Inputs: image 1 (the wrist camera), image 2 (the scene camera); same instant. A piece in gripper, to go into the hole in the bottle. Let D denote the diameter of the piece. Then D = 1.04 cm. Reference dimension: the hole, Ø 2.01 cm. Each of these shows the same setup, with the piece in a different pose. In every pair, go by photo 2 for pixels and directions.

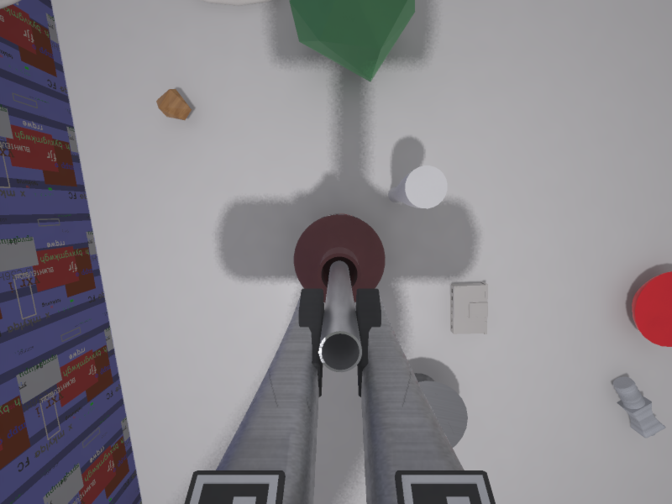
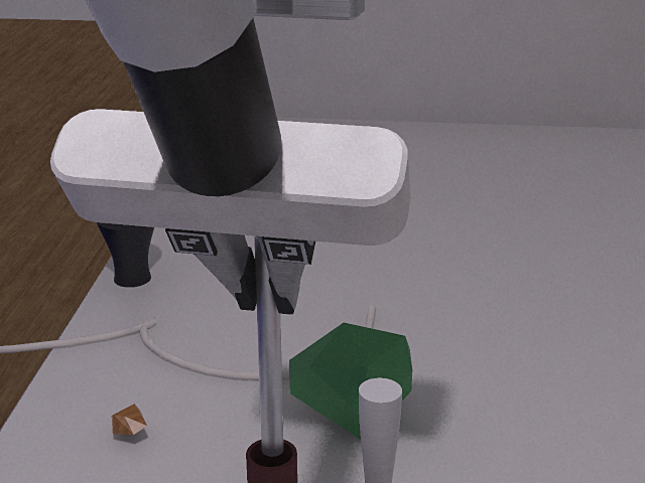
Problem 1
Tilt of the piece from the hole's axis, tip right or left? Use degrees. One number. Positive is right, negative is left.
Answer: 0
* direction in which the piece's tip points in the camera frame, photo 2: [0.00, 0.89, 0.45]

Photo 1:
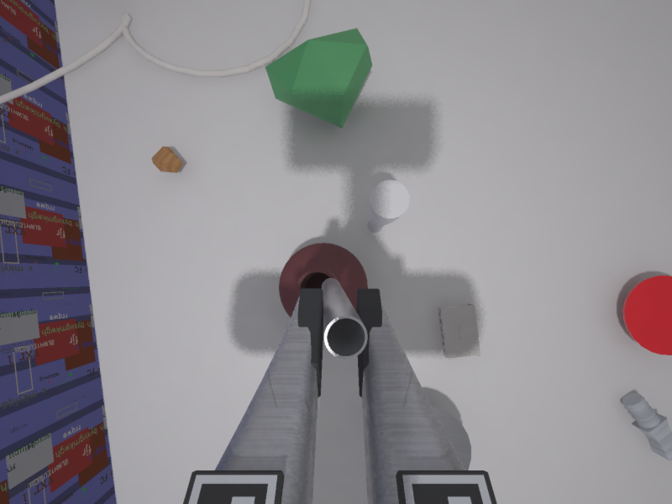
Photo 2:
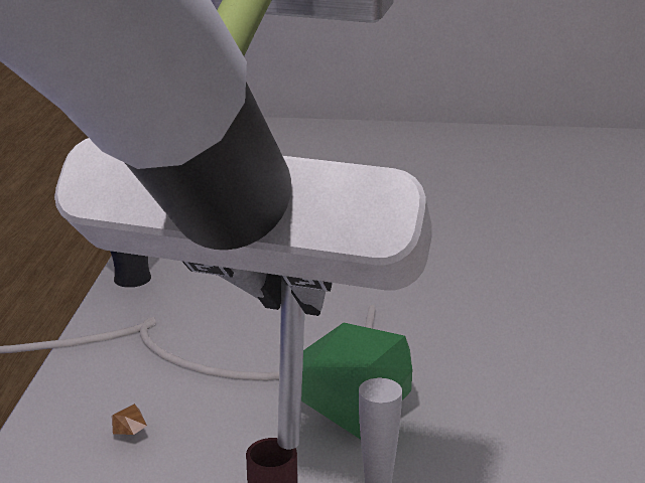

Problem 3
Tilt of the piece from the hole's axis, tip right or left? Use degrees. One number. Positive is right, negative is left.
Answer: -2
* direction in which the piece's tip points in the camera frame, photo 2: [-0.04, 0.85, 0.53]

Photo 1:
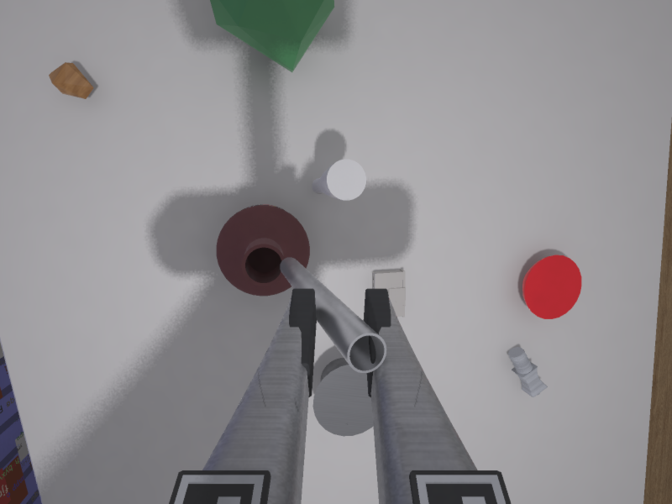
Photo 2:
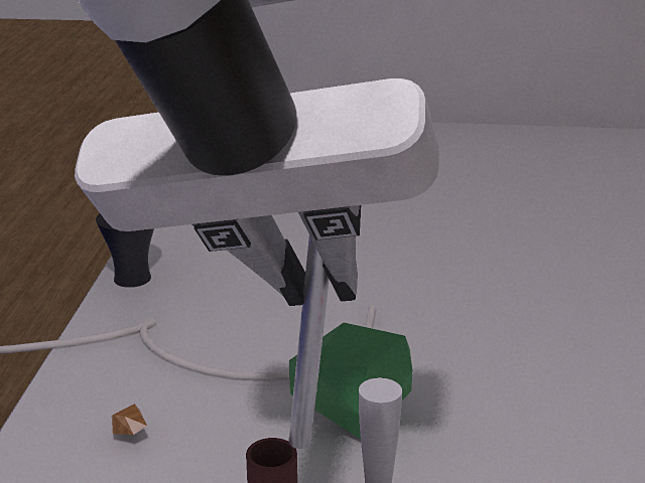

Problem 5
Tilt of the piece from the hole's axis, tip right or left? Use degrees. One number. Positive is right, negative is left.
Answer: -6
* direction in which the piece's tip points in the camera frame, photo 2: [-0.09, 0.88, 0.47]

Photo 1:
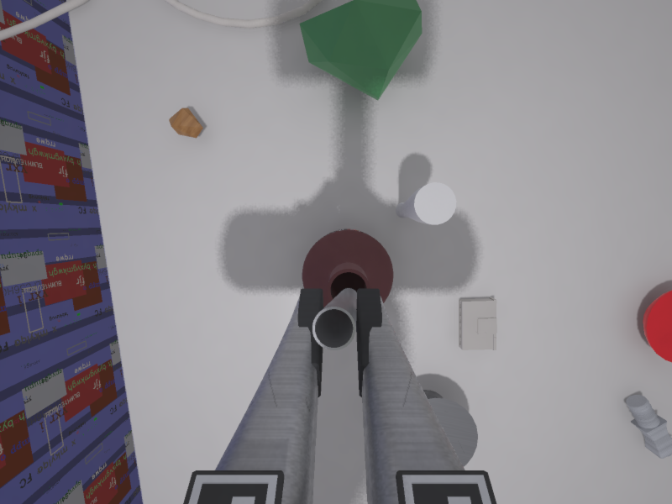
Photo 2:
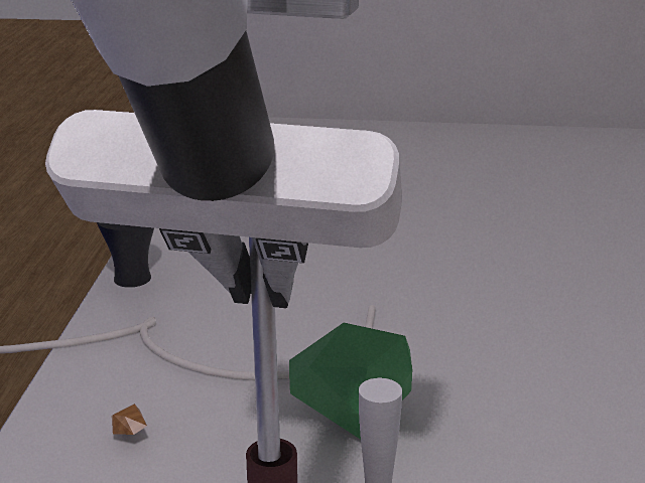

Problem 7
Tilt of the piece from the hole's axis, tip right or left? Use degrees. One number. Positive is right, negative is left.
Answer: 0
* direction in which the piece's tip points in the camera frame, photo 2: [0.02, 0.95, 0.31]

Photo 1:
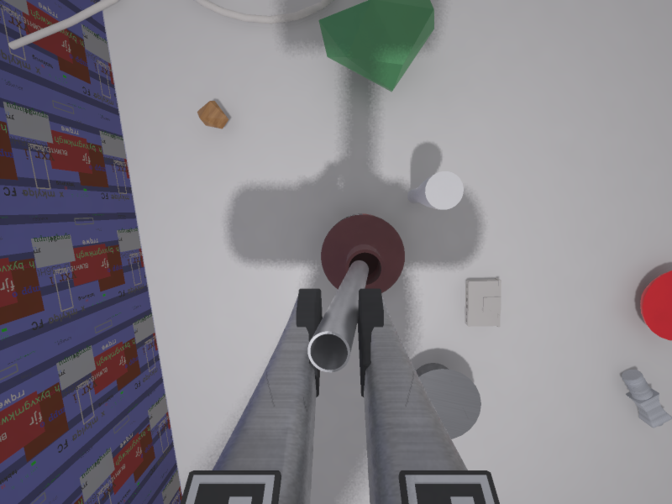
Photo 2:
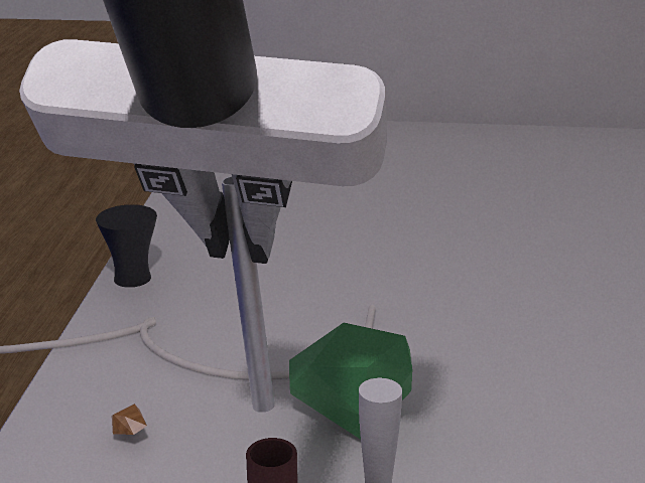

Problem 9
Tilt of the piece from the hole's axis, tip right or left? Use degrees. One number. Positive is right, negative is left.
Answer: 5
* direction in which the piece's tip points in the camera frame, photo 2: [0.09, 0.90, 0.43]

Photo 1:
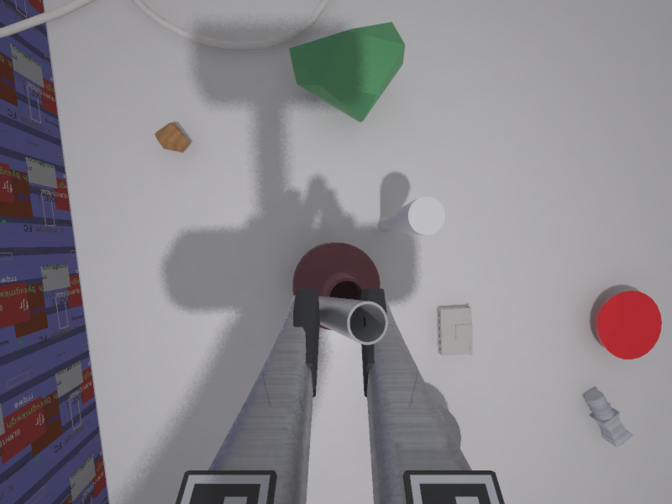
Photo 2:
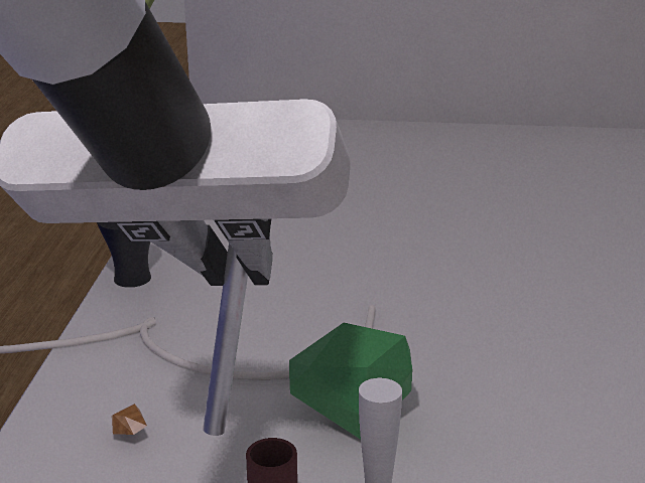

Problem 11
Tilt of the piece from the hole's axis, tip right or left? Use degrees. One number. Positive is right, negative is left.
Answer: -10
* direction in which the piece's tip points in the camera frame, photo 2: [-0.16, 0.92, 0.36]
